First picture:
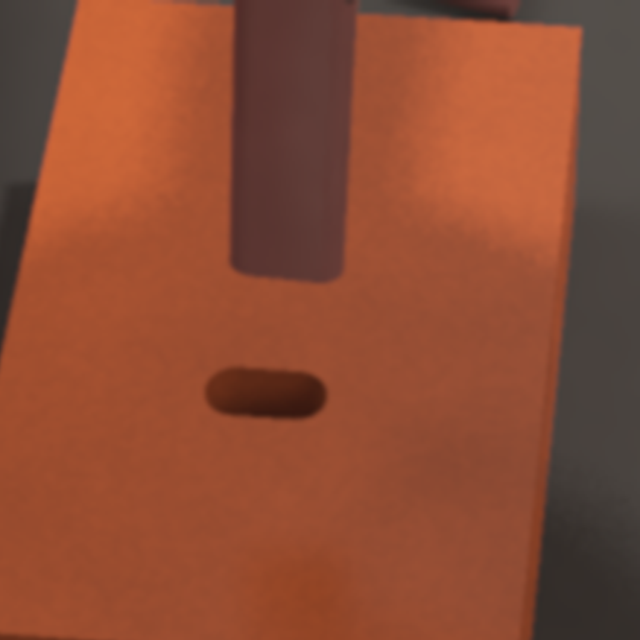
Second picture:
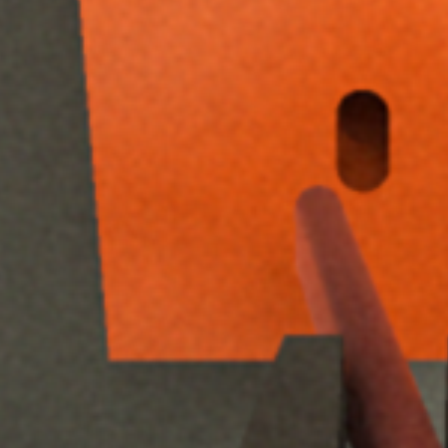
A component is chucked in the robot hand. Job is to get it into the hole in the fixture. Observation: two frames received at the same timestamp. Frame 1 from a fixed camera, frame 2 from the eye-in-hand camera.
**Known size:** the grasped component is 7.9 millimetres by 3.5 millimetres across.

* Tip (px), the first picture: (286, 263)
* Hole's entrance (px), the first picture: (265, 393)
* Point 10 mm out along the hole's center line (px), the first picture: (259, 301)
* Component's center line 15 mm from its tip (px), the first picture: (292, 81)
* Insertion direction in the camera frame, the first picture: [0.01, 0.57, 0.82]
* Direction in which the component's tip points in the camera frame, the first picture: [-0.05, 0.70, 0.71]
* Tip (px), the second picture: (318, 235)
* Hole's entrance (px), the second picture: (362, 141)
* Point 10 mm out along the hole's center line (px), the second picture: (360, 174)
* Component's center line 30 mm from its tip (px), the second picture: (384, 421)
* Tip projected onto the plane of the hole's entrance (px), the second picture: (328, 170)
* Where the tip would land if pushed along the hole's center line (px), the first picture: (296, 427)
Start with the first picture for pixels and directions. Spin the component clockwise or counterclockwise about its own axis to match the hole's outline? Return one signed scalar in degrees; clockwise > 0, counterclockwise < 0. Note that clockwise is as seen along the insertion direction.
0
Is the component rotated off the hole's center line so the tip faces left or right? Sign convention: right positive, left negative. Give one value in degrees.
-4
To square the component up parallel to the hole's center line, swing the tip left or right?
Right
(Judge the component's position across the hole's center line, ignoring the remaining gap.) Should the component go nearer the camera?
No
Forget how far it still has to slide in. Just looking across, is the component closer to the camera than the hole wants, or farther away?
closer
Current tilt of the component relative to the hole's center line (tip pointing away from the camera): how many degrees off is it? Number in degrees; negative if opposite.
-9
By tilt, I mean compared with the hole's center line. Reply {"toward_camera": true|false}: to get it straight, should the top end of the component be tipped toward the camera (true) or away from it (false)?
{"toward_camera": true}
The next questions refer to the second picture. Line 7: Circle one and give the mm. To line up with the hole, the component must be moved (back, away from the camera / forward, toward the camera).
Forward, toward the camera, 2.9 mm
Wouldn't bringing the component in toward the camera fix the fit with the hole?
Yes
